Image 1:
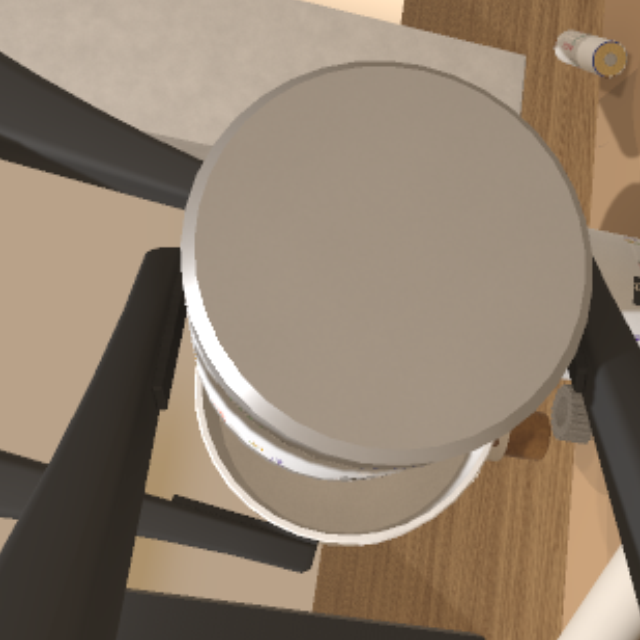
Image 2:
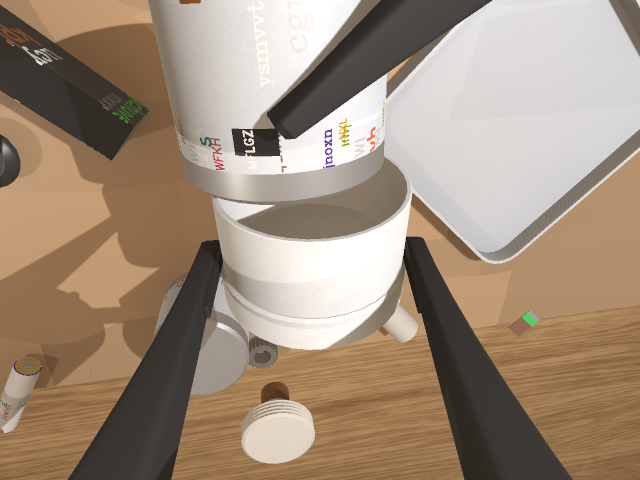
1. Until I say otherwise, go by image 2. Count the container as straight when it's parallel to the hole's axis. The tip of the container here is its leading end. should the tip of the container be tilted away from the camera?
yes

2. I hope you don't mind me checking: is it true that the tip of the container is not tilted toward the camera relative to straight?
No

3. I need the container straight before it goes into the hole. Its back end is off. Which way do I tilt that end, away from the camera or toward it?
Toward the camera.

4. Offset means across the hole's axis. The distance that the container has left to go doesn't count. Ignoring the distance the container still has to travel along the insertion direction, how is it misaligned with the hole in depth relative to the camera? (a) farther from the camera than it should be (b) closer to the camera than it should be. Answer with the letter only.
b

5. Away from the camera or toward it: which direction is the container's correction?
Away from the camera.

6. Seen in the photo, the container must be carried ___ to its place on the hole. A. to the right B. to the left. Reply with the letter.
A

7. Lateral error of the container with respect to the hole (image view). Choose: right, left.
Left

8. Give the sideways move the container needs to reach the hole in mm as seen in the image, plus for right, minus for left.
+8.5 mm

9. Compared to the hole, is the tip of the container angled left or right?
Right.
